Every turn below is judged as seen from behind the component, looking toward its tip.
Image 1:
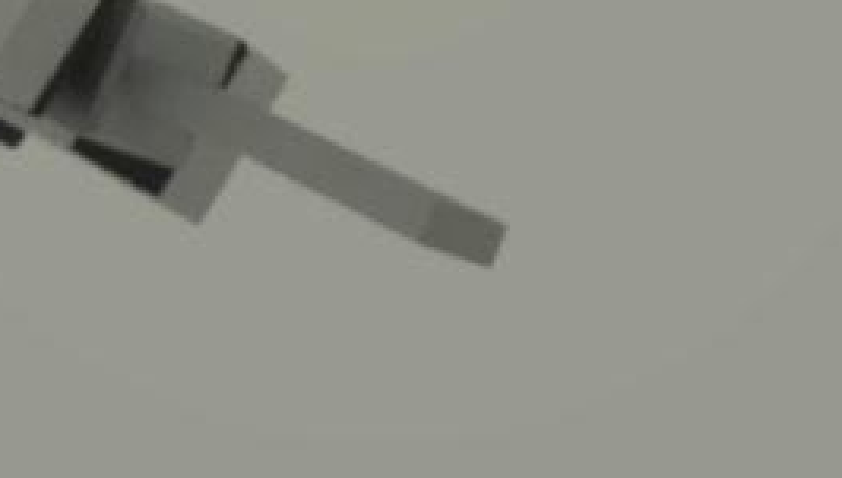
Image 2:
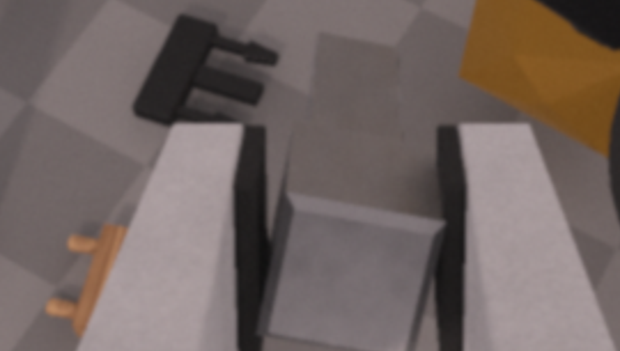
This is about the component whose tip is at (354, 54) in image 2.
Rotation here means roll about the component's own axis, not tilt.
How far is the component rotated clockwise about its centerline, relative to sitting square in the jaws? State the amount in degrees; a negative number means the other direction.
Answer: 12

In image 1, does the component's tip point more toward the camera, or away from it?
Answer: toward

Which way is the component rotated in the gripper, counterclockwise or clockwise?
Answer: clockwise
